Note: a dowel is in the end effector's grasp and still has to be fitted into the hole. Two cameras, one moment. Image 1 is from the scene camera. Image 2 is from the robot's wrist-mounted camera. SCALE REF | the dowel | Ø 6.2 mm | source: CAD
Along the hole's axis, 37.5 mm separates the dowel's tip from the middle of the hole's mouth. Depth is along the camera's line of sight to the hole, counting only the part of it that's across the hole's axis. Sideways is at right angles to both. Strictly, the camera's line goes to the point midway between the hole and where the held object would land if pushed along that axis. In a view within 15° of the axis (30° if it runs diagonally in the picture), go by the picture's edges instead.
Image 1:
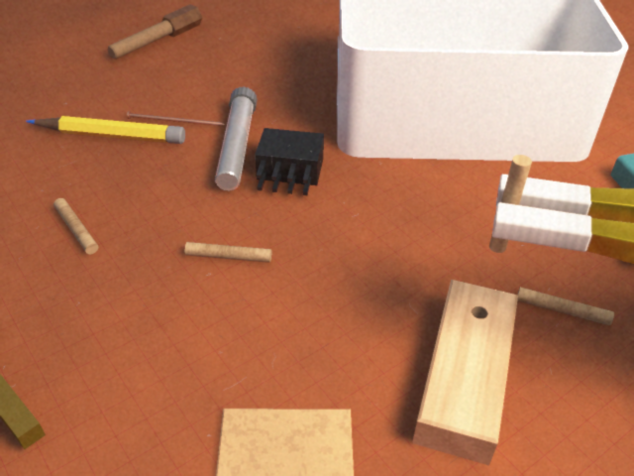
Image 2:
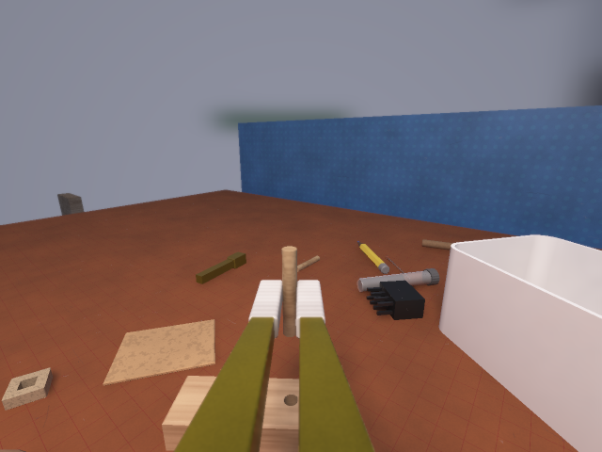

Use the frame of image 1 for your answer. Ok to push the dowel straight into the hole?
Yes. It's lined up and straight, so guide it straight in.
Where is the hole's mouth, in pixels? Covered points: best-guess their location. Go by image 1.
(479, 312)
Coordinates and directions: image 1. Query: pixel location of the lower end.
(497, 247)
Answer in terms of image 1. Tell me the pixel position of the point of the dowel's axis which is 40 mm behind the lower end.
(522, 160)
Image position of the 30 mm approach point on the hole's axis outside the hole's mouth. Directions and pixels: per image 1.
(493, 261)
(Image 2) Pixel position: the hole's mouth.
(290, 399)
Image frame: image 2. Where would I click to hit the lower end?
(290, 332)
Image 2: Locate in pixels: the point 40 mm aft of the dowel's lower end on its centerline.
(289, 249)
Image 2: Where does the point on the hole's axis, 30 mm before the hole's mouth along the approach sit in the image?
(290, 347)
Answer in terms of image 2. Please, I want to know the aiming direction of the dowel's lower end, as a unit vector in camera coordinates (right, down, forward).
[0.00, 0.96, 0.28]
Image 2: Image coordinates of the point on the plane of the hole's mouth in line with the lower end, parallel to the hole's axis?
(290, 399)
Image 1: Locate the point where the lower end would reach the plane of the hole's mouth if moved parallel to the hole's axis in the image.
(479, 312)
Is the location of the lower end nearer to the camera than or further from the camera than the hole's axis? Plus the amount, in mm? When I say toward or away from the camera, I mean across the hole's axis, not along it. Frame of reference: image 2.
Further, 0.1 mm
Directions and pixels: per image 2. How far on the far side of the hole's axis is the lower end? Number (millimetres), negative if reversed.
+0.1
